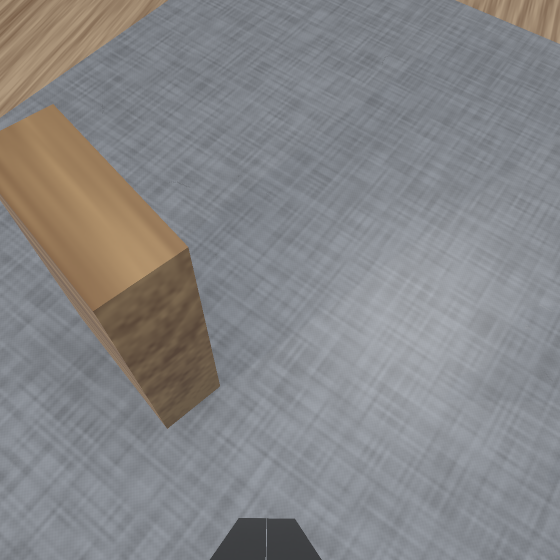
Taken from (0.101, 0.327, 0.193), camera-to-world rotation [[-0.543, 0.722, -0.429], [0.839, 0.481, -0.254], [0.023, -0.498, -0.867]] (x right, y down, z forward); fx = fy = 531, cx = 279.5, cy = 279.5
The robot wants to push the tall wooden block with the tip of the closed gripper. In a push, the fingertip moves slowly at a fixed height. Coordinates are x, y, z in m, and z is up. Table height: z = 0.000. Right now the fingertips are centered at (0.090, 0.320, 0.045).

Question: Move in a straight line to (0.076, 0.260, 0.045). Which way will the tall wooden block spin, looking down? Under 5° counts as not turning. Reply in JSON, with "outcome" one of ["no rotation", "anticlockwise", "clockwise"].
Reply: {"outcome": "clockwise"}
